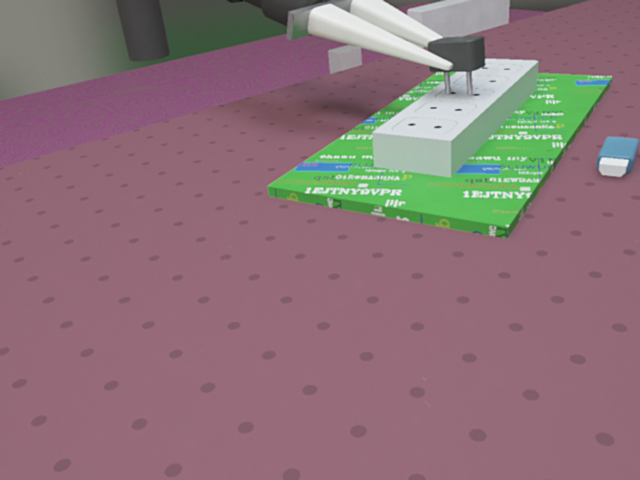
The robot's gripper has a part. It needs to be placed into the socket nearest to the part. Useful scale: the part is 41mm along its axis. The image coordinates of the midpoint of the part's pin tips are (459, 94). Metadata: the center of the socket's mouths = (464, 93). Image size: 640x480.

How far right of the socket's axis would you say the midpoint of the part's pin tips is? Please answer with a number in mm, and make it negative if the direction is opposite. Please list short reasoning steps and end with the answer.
Leading end at (459, 94), socket at (464, 93)
Gap along the axis ≈ 1.3 mm
Pushed straight in, it lands at (459, 96)
Its miss has a component of 5.3 px left
Scale that way ≈ 1.34 px/mm
Offset = 5.3 / 1.34 = 4.0 mm
So: -4.0

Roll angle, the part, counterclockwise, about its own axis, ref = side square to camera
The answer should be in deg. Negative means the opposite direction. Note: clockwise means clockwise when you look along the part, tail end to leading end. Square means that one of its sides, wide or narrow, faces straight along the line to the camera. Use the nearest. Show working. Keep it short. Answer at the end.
Across its leading end, its midline runs from (446, 94) to (472, 94)
Square to the camera, that would run from (443, 96) to (474, 92)
So it's rolled about 32° clockwise
So: -32

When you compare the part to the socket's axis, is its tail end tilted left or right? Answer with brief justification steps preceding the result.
Leading end at (459, 94)
30 mm back along its center line: (456, 54)
If it were straight, that would be at (459, 54)
The difference has a component of 3.4 px left
At about 1.38 px/mm, that's 3.4 / 1.38 = 2.5 mm
Its tail end leans asin(2.5 / 30) = 5° that way, so its leading end points right
So: left

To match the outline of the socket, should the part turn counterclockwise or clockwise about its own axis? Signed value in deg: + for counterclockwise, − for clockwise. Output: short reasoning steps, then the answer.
Across its leading end, its midline runs from (446, 94) to (472, 94)
Matched to the socket, that would run from (444, 94) to (473, 93)
So it's rolled about 10° clockwise
So: 10

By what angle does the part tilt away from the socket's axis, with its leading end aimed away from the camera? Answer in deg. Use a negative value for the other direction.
-4

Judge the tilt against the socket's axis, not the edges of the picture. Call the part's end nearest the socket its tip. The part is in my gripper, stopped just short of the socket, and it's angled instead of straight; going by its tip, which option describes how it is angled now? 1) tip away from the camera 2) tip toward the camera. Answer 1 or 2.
2
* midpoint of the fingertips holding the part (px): (460, 62)
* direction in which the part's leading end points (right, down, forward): [0.16, 0.91, 0.39]
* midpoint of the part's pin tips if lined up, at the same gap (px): (464, 92)
